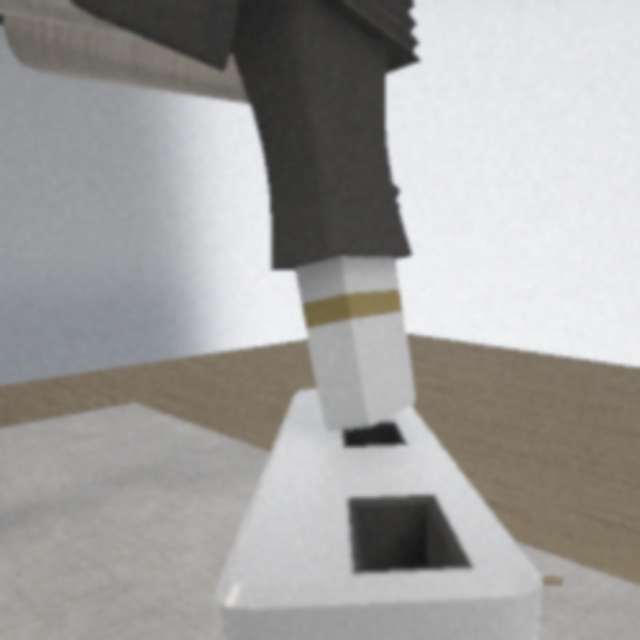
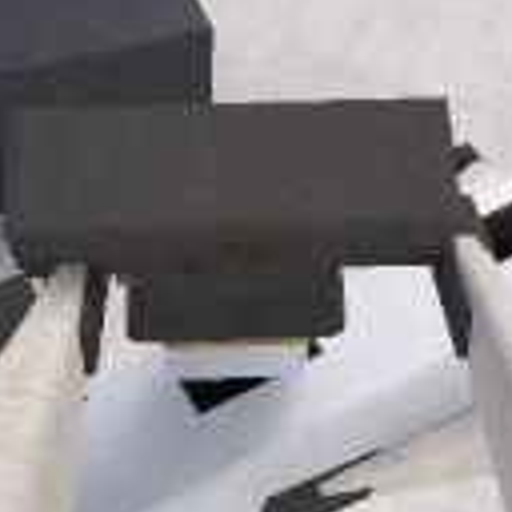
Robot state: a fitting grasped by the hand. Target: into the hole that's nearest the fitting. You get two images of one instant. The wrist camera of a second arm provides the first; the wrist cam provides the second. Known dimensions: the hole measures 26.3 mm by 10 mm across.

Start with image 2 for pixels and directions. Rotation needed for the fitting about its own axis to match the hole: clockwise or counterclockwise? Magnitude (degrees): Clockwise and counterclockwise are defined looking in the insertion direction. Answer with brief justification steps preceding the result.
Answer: Across its tip, its midline runs from (174, 358) to (298, 354)
Matched to the hole, that would run from (181, 384) to (290, 328)
So it's rolled about 26° clockwise
Answer: counterclockwise, 26°

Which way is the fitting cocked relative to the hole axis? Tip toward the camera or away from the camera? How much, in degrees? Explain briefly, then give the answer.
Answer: If it were straight, the fitting would be seen about 28° from end-on
It's seen about 19° from end-on
Its tail end leans 28 - 19 = 9° toward the camera, so its tip points away from the camera
Answer: away, 9°

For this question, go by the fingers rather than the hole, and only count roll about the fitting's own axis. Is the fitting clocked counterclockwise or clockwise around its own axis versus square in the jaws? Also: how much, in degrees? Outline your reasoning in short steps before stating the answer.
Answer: Across its tip, its midline runs from (174, 358) to (298, 354)
Square in the fingers, that would run from (174, 358) to (298, 353)
So it's rolled about 0°
Answer: 0°

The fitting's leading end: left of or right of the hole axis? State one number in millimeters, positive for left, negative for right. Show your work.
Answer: Tip at (236, 356), hole at (248, 360)
Gap along the axis ≈ 2.8 mm
Pushed straight in, it lands at (237, 363)
Its miss has a component of 11.1 px left
Scale that way ≈ 5.08 px/mm
Offset = 11.1 / 5.08 = 2.2 mm
Answer: 2.2
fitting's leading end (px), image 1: (373, 416)
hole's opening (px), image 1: (371, 433)
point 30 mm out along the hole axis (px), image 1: (367, 264)
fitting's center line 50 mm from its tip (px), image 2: (234, 245)
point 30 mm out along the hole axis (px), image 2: (243, 280)
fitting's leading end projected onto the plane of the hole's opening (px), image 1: (374, 431)
